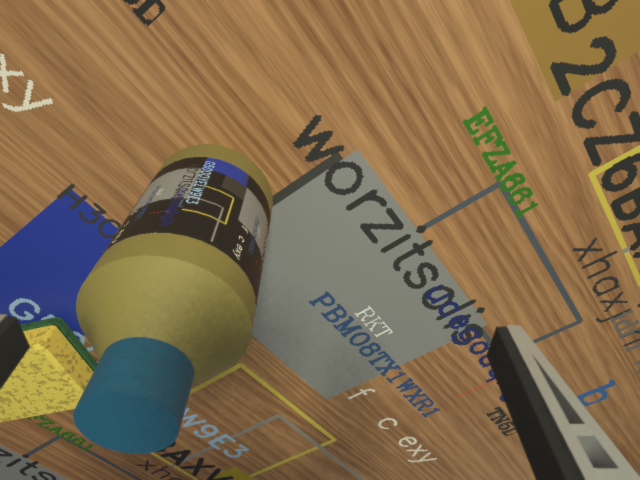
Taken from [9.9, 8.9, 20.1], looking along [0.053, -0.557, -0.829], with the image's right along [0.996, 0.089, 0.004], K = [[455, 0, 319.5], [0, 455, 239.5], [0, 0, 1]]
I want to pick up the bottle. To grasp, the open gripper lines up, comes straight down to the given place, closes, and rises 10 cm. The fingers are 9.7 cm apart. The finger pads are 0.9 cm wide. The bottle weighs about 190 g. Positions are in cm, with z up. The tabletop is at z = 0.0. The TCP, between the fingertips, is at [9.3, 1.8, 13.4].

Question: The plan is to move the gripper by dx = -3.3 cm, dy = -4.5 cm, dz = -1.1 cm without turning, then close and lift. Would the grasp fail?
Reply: No.

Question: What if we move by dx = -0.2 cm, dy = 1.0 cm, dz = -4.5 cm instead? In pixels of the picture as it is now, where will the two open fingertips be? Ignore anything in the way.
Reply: [94, 186] and [445, 195]

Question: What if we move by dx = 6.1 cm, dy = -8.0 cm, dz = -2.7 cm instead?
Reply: [300, 445] and [566, 449]

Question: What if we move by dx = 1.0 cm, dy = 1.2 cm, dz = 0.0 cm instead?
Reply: [59, 289] and [556, 300]

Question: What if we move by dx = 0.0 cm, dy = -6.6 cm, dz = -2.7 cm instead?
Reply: [120, 414] and [407, 419]

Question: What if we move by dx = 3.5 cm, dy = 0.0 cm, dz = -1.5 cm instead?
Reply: [208, 295] and [611, 303]

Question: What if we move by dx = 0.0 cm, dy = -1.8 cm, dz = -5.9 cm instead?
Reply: [132, 241] and [420, 248]
